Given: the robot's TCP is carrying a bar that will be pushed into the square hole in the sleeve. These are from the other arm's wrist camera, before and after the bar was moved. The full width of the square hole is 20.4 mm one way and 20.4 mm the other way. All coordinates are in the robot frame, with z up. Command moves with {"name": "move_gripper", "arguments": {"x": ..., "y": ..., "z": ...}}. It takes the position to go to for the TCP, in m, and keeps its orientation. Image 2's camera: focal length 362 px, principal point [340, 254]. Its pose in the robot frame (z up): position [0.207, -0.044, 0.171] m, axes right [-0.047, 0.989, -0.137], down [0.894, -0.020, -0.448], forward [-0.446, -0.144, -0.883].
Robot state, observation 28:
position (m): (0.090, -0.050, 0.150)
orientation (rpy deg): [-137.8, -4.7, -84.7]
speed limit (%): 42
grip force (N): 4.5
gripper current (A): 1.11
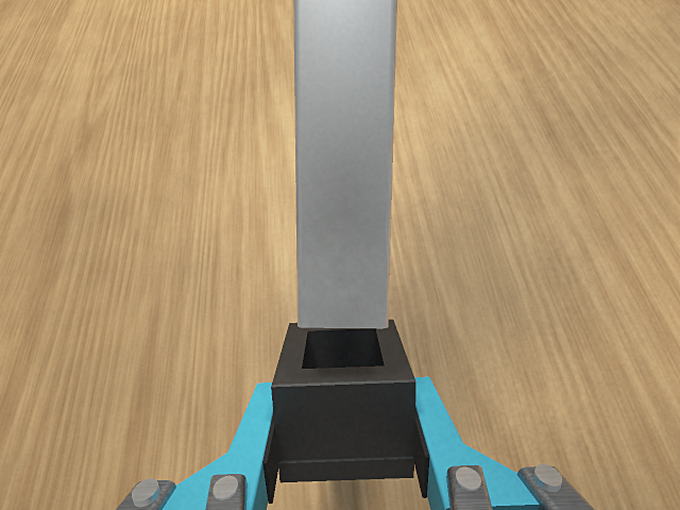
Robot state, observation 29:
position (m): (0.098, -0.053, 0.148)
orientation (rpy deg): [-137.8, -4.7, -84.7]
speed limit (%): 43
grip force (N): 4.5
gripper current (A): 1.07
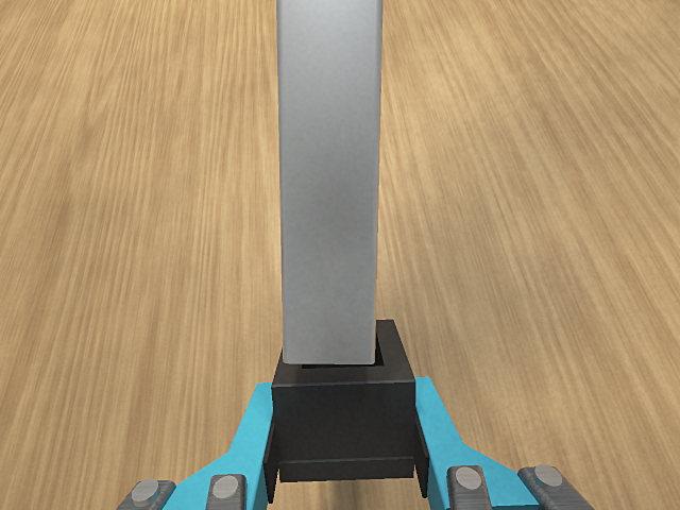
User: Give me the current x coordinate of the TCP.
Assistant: 0.098 m
